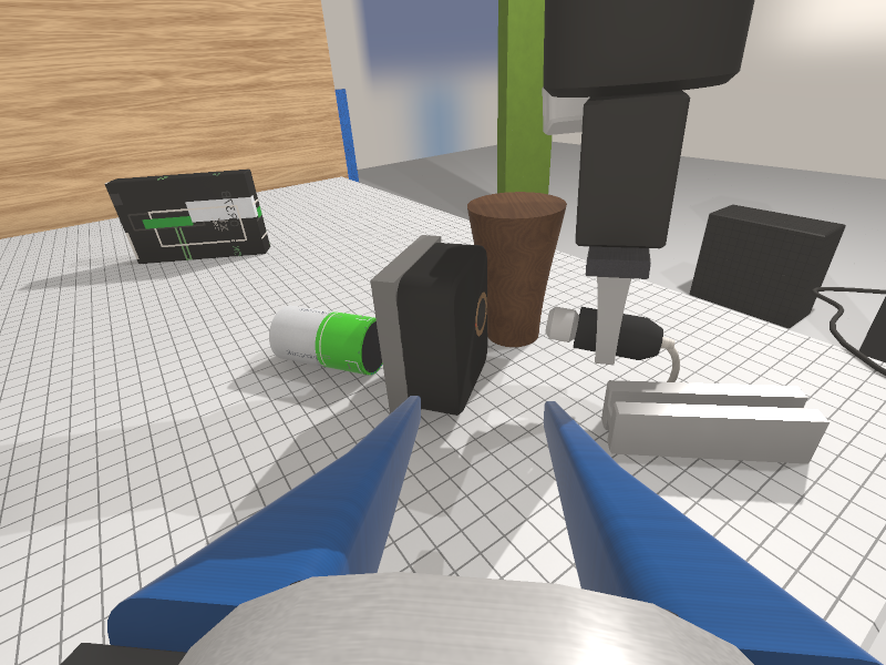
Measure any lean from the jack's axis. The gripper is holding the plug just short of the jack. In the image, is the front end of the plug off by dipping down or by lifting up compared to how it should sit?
up
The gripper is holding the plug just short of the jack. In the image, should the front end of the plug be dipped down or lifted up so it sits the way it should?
down
